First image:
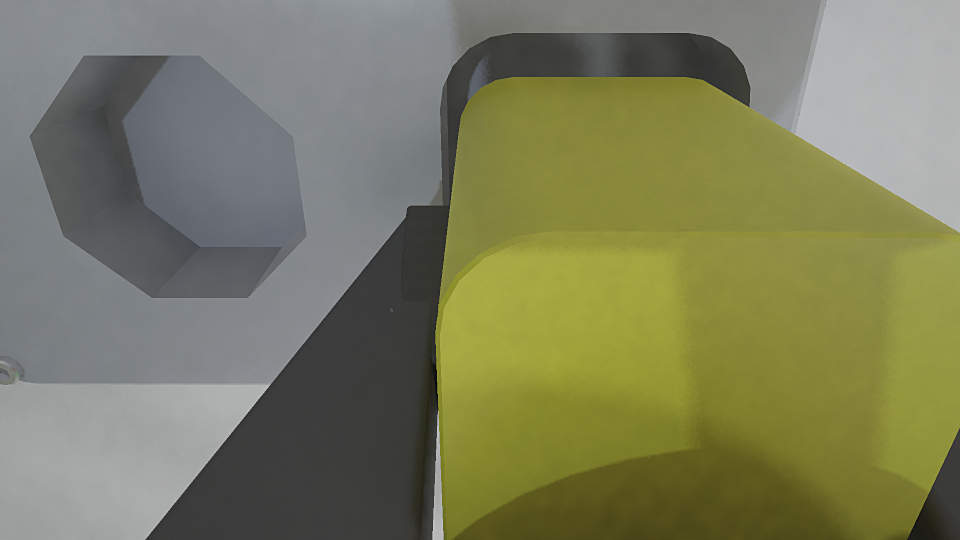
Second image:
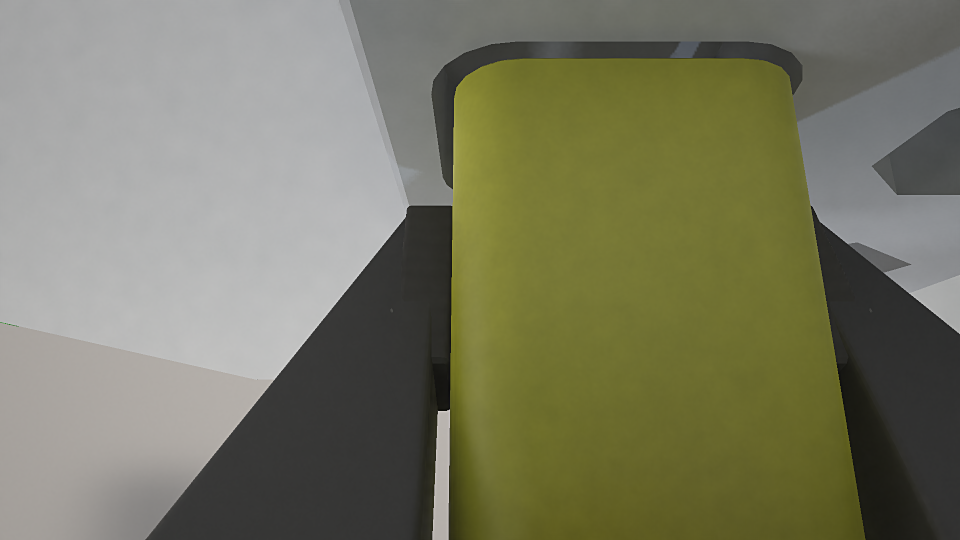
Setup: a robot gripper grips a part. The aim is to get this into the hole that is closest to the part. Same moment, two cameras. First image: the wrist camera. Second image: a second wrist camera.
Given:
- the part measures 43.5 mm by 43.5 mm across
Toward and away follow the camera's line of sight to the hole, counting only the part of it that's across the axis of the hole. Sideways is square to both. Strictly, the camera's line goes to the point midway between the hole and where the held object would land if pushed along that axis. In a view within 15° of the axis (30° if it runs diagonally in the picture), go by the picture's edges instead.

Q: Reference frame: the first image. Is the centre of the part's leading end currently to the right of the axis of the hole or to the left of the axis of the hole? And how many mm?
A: left, 1.4 mm
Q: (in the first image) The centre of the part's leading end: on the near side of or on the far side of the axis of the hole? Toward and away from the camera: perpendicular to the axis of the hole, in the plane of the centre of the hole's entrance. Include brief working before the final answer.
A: The first image: leading end at (587, 208), hole at (588, 188)
The second image: leading end at (599, 144), hole at (595, 141)
Let g be the gap along the axis, d the offset away from the first image's camera, and s the offset to the right in the first image
s ≈ -1.4 mm
In the first image it looks 3.1 mm out along the axis: 0.37 g + 0.93 d + 0.02 s = 3.1
In the second image it looks 0.5 mm out along the axis: 0.89 g - 0.45 d + 0.12 s = 0.5
Solving: g = 2.0 mm, d = 2.6 mm
So: far side
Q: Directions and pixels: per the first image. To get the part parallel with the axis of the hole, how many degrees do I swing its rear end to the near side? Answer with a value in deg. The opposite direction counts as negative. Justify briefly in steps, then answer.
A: Leading end at (587, 208)
50 mm back along its center line: (666, 399)
If it were straight, that would be at (667, 397)
The difference has a component of 2.0 px to the far side
At about 7.94 px/mm, that's 2.0 / 7.94 = 0.3 mm
Its rear end leans asin(0.3 / 50) = 0° that way
So: 0
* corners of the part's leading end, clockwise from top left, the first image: (457, 76), (740, 76), (694, 317), (461, 317)
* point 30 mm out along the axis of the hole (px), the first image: (624, 268)
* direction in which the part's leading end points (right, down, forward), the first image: [0.00, -0.46, 0.89]
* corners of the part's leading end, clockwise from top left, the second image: (451, 56), (816, 56), (694, 199), (461, 199)
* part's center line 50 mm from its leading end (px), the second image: (621, 491)
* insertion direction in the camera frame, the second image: [0.00, -0.96, 0.28]
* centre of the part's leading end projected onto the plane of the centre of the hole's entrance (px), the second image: (599, 132)
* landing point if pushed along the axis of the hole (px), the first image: (585, 204)
